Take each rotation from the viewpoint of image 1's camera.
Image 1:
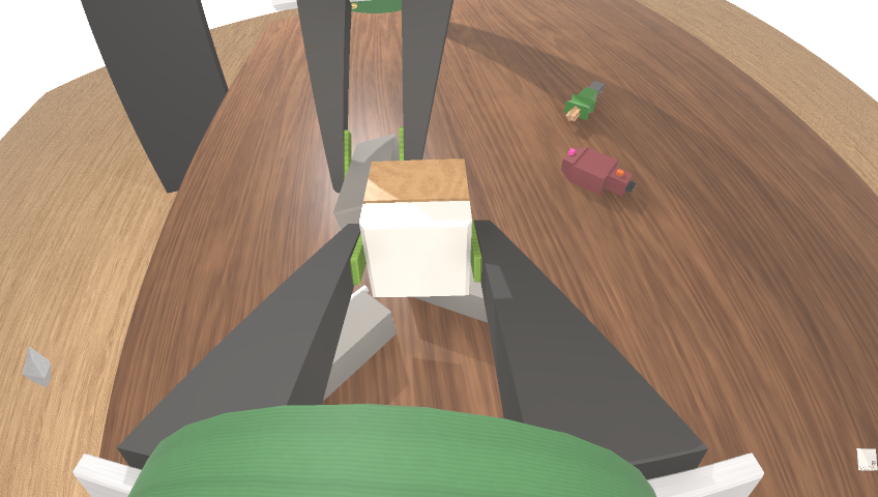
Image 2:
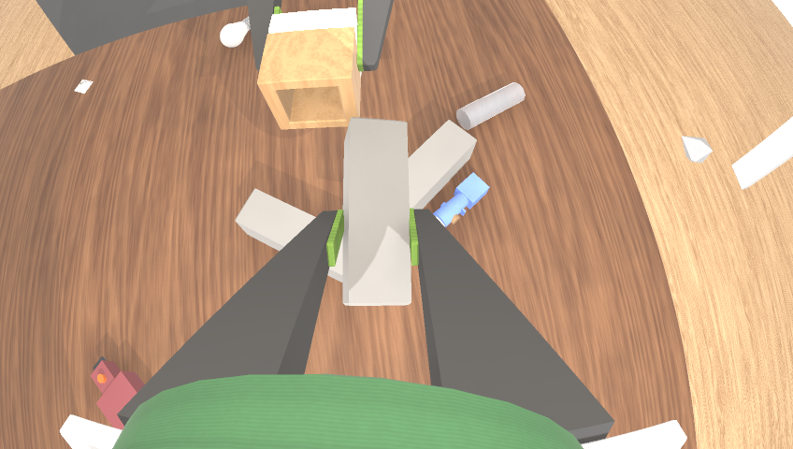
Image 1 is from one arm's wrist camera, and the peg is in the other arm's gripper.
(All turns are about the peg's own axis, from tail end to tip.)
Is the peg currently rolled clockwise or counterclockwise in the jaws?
Counterclockwise
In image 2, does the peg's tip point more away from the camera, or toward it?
Away
